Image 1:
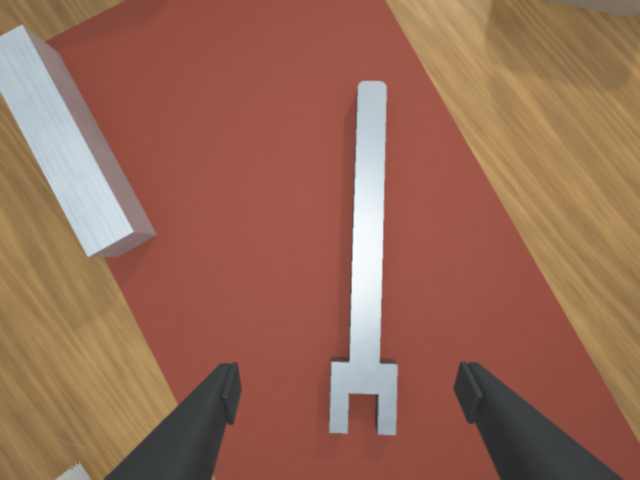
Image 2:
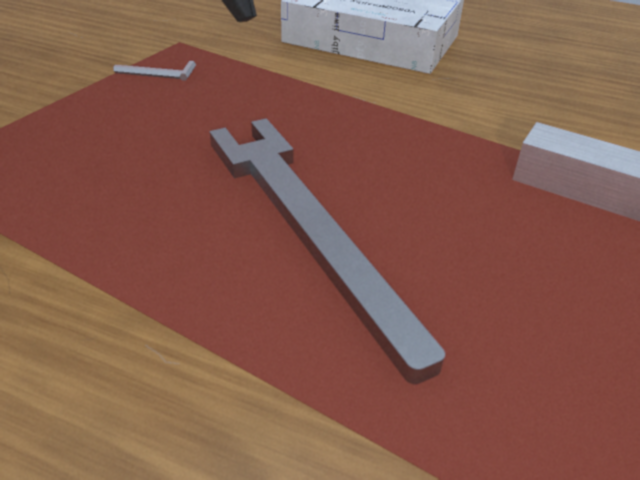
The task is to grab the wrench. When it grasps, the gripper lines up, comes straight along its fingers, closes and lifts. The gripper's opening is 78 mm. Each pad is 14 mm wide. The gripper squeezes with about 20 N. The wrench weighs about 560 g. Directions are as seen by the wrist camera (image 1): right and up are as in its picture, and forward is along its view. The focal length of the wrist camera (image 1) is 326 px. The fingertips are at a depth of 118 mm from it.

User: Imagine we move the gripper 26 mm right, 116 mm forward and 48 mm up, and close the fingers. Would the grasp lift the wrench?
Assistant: Yes.

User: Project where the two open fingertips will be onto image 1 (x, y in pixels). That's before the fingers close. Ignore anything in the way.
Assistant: (316, 242) and (424, 241)

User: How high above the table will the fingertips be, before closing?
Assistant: 9 mm

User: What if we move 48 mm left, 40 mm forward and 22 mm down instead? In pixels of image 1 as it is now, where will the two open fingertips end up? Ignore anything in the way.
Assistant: (160, 386) and (322, 385)

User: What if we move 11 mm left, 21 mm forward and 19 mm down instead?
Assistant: (227, 399) and (410, 399)

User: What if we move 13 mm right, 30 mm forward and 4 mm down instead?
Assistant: (284, 357) and (456, 356)

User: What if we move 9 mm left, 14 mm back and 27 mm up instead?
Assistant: (201, 307) and (445, 306)

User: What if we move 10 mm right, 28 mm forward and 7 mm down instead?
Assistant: (278, 364) and (452, 363)

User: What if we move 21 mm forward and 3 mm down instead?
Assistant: (252, 363) and (435, 362)
